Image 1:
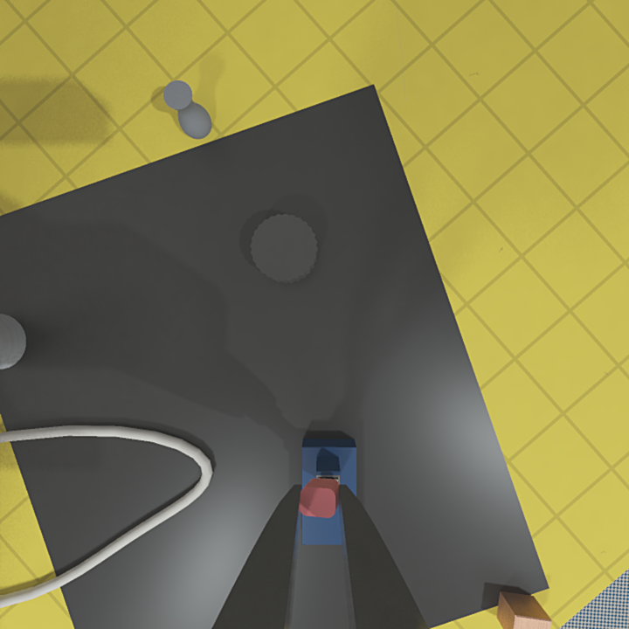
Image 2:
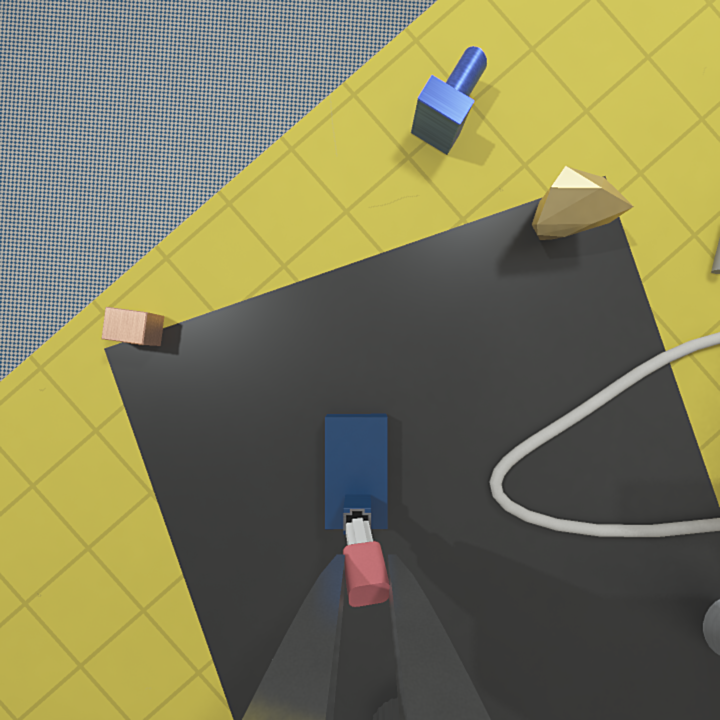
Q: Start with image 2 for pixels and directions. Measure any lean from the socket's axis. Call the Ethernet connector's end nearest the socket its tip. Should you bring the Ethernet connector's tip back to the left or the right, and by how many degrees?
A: The right, 10.5°
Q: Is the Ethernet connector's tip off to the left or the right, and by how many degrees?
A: The left, 10.5°
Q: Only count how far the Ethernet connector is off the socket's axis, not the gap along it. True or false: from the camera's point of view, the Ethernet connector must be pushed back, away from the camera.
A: False
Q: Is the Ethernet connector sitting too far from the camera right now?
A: Yes
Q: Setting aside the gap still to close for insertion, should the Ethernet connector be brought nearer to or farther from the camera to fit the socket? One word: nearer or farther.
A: nearer
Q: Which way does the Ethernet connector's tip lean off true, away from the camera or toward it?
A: Toward
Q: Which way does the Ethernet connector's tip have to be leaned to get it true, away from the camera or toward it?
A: Away
